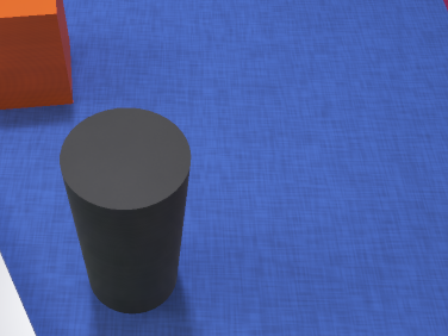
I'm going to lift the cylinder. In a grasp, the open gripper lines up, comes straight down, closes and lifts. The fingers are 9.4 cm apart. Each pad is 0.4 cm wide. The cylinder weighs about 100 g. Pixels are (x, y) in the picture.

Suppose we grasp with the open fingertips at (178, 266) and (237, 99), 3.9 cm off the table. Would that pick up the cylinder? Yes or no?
No
